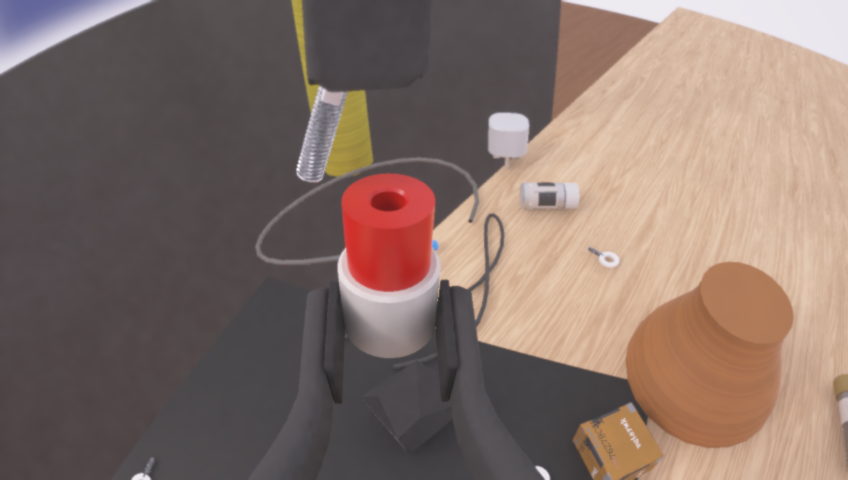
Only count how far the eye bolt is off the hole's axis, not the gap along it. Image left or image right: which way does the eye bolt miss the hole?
Image left
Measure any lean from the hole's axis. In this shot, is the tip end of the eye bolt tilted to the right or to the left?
It's tilted to the left.
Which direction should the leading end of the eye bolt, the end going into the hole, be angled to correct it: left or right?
right
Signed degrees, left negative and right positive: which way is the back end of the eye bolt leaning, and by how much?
+18°
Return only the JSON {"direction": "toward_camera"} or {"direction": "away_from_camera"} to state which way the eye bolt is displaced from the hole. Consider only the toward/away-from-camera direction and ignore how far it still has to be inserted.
{"direction": "away_from_camera"}
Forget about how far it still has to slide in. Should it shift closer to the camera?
Yes
